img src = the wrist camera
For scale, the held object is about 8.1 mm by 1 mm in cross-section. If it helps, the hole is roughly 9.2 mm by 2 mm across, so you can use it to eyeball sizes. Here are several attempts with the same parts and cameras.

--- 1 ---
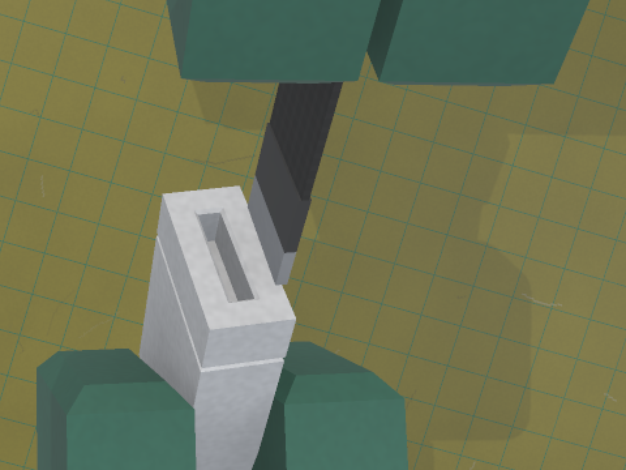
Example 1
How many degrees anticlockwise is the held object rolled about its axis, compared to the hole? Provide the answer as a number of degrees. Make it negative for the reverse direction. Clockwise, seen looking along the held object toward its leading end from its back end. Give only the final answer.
-2
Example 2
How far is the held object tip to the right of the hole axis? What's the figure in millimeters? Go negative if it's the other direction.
3
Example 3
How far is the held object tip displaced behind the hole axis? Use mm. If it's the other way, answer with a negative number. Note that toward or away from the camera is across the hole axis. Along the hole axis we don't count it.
1
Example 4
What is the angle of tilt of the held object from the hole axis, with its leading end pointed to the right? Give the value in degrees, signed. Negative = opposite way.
-1
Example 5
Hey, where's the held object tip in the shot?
(266, 244)

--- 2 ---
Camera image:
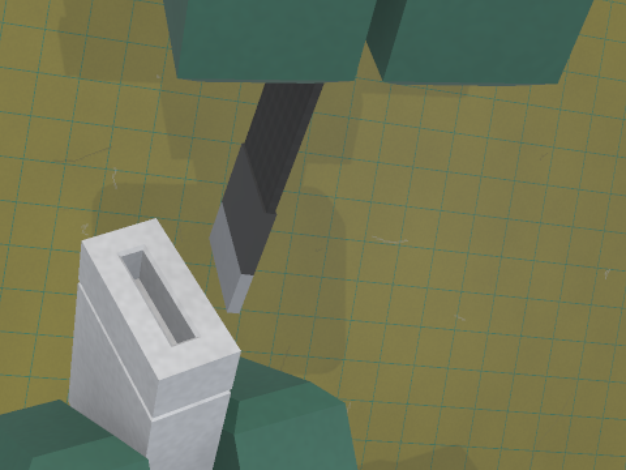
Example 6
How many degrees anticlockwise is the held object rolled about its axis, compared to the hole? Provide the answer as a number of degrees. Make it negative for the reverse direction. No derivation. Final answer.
-21
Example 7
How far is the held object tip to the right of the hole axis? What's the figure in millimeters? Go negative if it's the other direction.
5
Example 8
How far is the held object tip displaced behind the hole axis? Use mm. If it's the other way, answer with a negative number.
2
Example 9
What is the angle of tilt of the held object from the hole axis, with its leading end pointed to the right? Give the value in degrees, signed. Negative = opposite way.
-6
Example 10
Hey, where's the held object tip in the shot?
(223, 274)

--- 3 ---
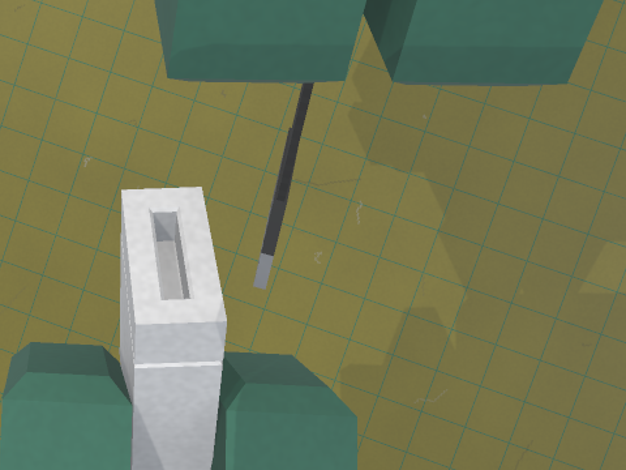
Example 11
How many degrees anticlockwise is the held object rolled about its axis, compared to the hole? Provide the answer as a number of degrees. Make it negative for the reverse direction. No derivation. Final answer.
-20
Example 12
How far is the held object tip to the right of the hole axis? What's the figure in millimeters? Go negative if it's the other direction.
8
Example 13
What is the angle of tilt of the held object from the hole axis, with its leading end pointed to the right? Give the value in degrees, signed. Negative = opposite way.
-4
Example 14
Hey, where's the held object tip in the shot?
(267, 249)

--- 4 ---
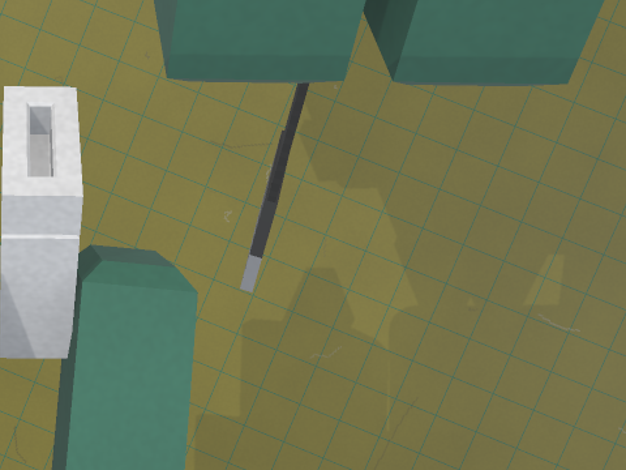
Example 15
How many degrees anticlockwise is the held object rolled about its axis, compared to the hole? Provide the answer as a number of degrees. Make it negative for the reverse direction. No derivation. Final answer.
-20
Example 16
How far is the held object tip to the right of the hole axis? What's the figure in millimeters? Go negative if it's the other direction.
19
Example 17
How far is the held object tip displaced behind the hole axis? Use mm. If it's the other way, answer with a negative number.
-10
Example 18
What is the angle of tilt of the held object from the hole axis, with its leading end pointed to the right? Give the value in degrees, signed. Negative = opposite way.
-2
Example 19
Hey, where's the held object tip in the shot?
(255, 253)

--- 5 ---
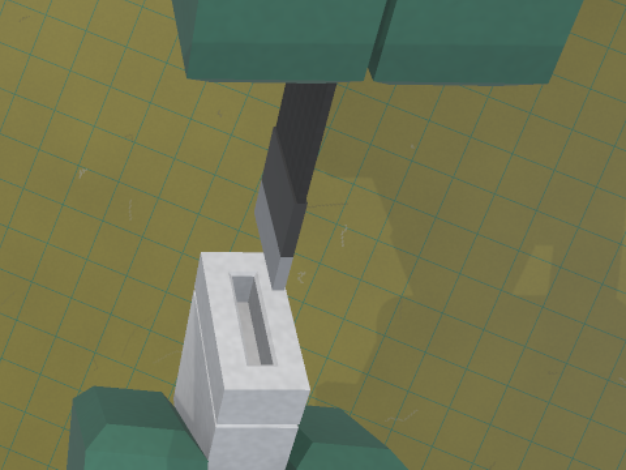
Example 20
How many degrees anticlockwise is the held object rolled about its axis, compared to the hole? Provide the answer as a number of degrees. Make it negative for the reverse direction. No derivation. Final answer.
0
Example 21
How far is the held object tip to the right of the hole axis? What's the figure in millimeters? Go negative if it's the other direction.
0
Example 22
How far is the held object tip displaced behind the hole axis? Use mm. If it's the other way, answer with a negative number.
0
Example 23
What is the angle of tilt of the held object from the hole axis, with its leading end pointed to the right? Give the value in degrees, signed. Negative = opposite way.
0
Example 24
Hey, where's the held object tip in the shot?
(268, 249)
